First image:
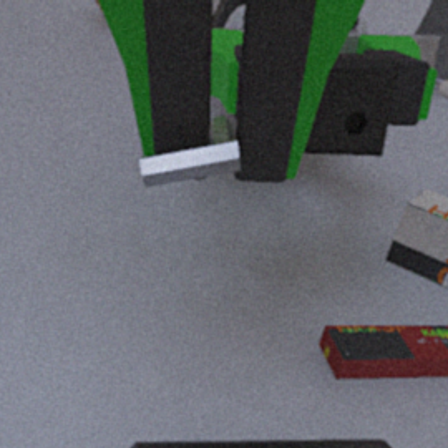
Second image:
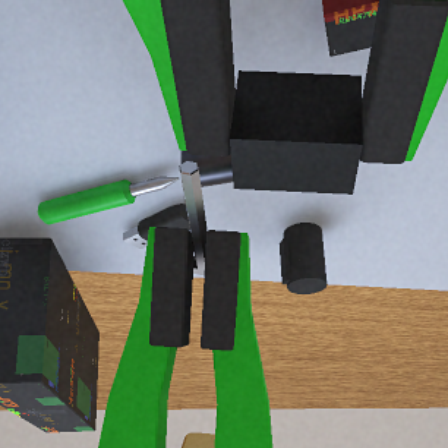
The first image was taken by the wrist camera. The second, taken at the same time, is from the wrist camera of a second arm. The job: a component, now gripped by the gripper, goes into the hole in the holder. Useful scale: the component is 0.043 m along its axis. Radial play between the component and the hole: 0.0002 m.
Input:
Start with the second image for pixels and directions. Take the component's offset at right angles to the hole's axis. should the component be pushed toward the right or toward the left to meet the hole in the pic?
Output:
toward the right

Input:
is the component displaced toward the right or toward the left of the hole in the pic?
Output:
toward the left

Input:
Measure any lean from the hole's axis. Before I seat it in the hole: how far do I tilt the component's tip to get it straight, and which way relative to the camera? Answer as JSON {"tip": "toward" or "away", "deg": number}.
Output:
{"tip": "toward", "deg": 3}

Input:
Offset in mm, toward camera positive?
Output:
-4 mm
